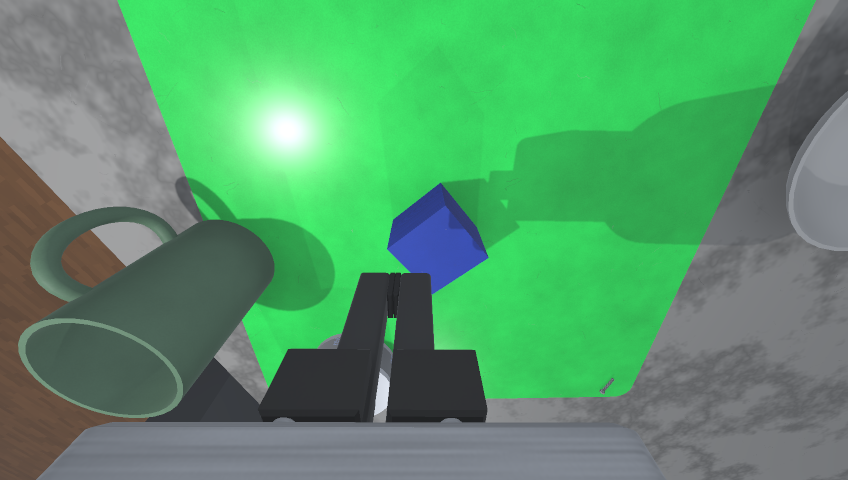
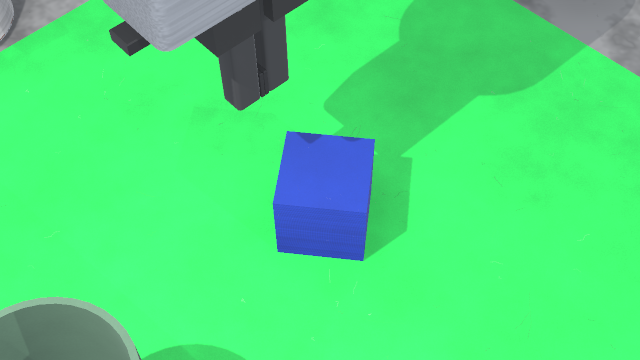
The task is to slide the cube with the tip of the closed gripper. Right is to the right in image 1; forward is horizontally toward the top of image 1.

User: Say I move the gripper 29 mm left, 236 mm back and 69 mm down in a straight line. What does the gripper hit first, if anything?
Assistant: Nothing
